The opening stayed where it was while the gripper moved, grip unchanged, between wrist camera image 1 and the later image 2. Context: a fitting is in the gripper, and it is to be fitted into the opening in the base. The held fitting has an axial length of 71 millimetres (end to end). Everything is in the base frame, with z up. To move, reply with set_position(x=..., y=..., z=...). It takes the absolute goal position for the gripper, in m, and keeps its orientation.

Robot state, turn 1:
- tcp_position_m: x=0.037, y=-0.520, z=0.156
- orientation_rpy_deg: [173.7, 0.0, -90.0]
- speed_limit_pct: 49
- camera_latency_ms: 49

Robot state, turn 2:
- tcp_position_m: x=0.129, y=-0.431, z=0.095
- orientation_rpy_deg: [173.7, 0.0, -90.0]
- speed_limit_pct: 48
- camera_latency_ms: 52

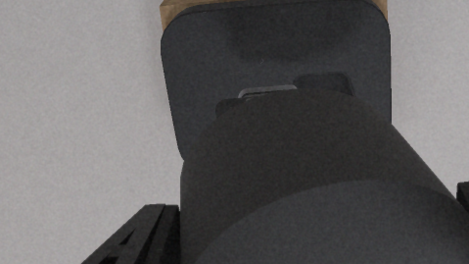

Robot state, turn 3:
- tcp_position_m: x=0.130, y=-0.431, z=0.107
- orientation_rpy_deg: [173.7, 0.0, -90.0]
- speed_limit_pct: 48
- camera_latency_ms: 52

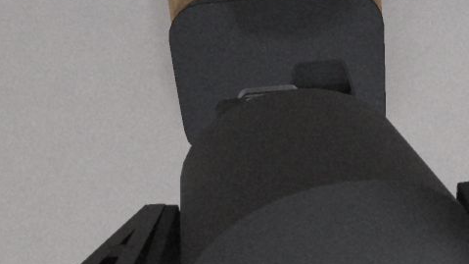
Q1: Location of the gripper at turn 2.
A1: x=0.129, y=-0.431, z=0.095
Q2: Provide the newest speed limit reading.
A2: 48%
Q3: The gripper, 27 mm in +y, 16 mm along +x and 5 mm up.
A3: set_position(x=0.146, y=-0.404, z=0.112)
